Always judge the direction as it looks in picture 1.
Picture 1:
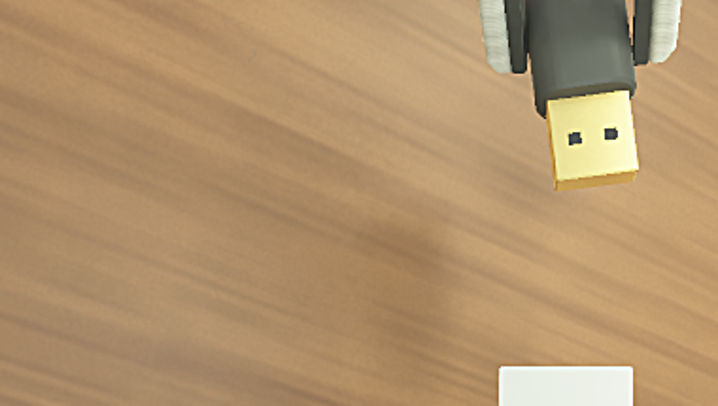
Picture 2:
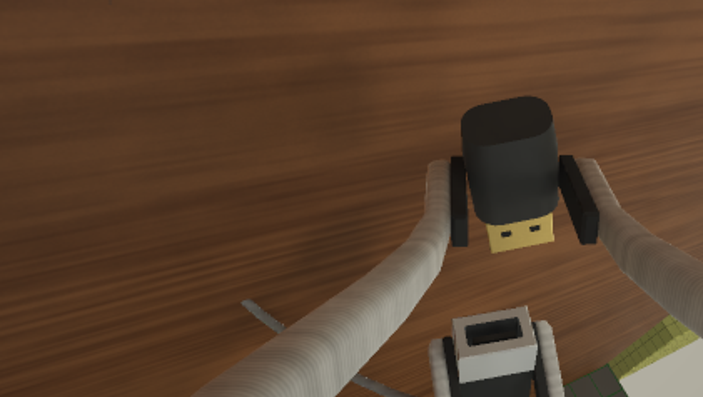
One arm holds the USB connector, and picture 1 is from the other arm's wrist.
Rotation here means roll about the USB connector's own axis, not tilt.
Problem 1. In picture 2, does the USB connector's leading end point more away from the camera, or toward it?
away

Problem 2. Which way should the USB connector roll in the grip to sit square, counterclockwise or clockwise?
counterclockwise

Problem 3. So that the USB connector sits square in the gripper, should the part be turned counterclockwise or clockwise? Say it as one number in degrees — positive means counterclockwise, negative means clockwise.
7
